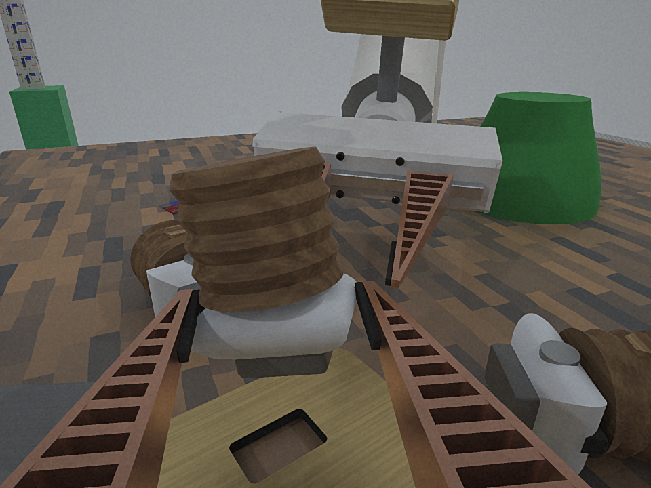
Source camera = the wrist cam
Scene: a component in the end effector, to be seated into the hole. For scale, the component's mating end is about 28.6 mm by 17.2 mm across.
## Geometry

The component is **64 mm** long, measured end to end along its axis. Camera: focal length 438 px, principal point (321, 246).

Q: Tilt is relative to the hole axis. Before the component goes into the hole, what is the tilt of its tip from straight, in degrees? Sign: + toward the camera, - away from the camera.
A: +11.6°
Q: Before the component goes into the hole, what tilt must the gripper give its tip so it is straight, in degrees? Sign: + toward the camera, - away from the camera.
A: -11.6°
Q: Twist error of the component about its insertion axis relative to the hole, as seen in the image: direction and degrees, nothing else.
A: clockwise 44.9°
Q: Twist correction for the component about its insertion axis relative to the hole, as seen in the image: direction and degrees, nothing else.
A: counterclockwise 44.9°
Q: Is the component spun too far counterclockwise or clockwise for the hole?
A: Clockwise
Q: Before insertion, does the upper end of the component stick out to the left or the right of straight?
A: left
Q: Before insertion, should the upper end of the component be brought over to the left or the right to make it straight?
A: right
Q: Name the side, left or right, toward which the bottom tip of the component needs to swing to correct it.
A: left
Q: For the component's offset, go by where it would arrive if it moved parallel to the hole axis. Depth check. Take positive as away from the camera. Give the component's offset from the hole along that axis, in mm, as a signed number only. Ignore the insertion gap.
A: +4
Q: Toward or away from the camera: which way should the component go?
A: Toward the camera
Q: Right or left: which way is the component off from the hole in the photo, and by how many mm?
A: Right, 4 mm
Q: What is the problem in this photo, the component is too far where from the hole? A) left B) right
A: B
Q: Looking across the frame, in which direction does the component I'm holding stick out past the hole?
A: To the right.
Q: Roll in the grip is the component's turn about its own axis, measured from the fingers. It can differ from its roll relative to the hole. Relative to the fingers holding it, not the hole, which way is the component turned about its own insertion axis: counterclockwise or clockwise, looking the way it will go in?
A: Clockwise
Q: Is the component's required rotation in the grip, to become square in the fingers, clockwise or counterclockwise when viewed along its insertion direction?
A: Counterclockwise
